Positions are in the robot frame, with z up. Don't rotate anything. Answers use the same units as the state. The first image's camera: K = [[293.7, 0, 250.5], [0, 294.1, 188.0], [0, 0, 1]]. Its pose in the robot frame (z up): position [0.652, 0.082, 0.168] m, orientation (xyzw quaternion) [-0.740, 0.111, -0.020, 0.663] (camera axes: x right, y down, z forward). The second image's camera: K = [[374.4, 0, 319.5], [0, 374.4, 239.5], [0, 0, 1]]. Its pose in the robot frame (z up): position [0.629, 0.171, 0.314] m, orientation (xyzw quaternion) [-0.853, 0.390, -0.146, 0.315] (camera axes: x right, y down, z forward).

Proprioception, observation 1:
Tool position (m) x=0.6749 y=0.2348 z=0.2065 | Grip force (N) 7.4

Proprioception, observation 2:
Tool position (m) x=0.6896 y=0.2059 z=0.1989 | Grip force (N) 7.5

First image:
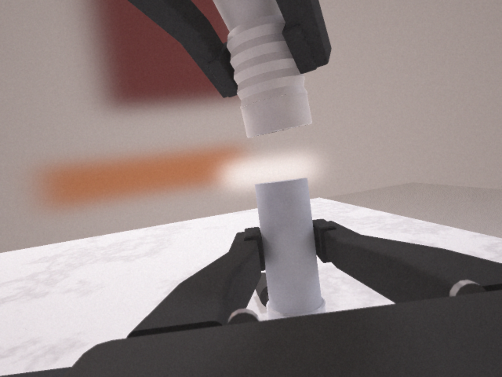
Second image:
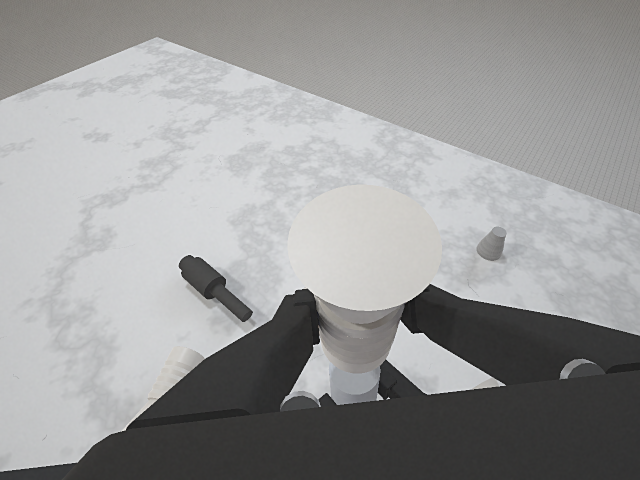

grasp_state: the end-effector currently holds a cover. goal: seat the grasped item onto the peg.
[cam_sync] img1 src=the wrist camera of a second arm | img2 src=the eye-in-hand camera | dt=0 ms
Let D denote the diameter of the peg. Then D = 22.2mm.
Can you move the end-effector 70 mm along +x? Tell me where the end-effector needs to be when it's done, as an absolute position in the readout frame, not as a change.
x=0.7596 y=0.2059 z=0.1989
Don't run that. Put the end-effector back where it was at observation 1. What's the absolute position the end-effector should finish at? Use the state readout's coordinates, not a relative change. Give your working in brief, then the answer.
Now at x=0.6896 y=0.2059 z=0.1989
Move by x=-0.0147 y=0.0289 z=0.0076
x: 0.6896 - 0.0147 = 0.6749
y: 0.2059 + 0.0289 = 0.2348
z: 0.1989 + 0.0076 = 0.2065
Answer: x=0.6749 y=0.2348 z=0.2065
